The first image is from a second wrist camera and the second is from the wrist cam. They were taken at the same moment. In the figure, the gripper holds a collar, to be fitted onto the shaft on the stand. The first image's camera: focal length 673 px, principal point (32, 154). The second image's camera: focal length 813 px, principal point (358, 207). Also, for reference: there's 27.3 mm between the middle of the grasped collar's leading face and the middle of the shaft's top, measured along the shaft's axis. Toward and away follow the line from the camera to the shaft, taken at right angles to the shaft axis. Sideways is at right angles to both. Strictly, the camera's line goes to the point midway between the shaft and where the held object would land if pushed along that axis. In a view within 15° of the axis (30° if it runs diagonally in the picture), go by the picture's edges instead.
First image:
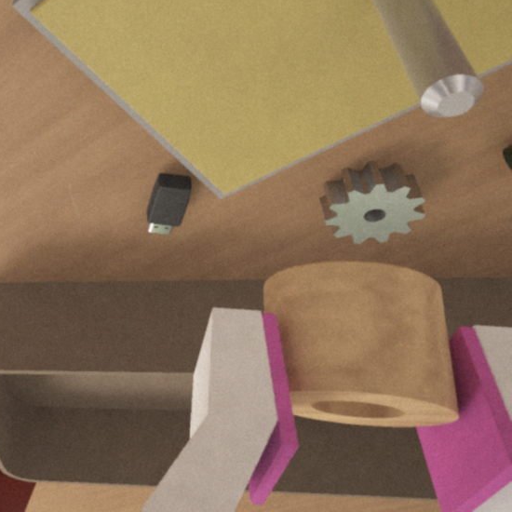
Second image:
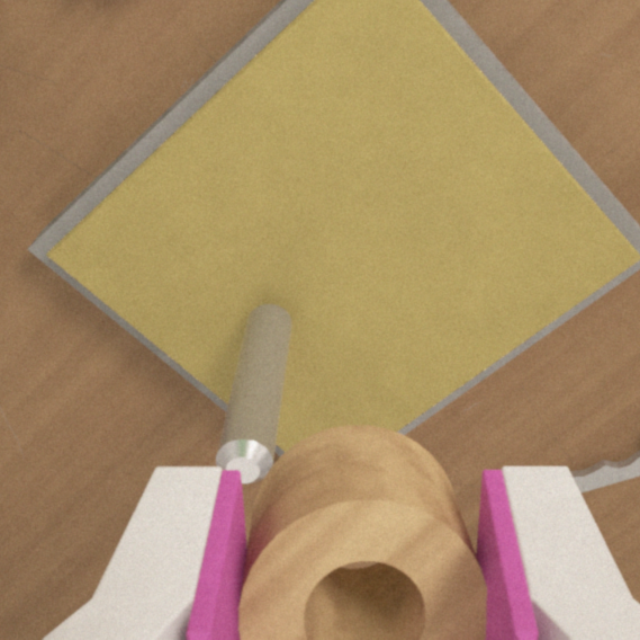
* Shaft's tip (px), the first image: (455, 104)
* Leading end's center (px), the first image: (348, 288)
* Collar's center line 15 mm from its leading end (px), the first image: (355, 384)
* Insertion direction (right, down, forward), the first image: [0.10, -0.70, 0.70]
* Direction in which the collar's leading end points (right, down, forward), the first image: [0.15, -0.87, 0.46]
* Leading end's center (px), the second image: (355, 521)
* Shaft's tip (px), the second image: (242, 470)
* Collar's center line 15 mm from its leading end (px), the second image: (362, 595)
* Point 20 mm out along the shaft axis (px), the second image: (224, 570)
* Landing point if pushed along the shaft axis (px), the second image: (356, 386)
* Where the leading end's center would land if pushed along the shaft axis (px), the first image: (315, 167)
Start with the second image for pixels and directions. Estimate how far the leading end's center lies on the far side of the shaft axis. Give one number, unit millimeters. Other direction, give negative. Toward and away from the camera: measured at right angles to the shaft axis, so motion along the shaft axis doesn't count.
-19.0
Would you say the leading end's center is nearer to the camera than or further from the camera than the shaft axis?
Nearer
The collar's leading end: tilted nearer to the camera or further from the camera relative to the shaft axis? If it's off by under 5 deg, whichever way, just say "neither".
Further
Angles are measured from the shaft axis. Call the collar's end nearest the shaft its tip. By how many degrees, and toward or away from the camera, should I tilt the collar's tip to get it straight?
17 degrees, toward the camera.
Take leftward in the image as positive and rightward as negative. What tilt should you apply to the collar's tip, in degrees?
-2°
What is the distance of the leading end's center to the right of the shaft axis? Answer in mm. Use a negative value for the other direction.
16.7
